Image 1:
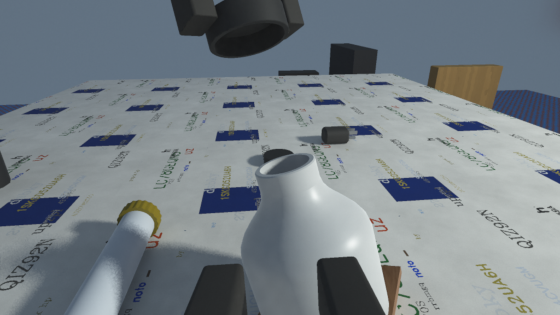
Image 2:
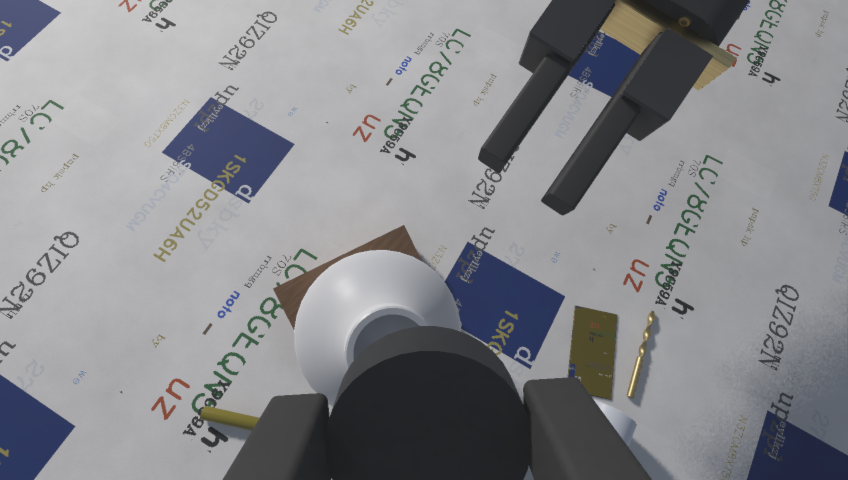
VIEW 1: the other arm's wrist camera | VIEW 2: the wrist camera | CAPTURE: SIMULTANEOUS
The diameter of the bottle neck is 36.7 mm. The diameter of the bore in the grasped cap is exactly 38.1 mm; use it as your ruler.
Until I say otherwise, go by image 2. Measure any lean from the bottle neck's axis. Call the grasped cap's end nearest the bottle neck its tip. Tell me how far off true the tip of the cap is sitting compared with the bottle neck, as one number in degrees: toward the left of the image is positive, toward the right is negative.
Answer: -10°

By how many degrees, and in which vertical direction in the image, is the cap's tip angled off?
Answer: 13° up
